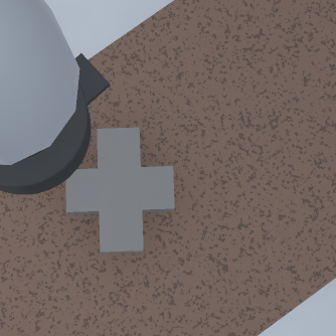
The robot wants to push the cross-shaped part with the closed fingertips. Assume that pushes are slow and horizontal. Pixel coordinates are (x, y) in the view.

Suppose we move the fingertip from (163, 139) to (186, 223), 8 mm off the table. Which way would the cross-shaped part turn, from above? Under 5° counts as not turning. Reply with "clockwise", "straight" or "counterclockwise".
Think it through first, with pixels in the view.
In the view, it goes mostly down.
The center of mass is at (120, 190).
The push's line passes right of the center of mass.
Pushing down, right of the center of mass, turns it clockwise.
Answer: clockwise
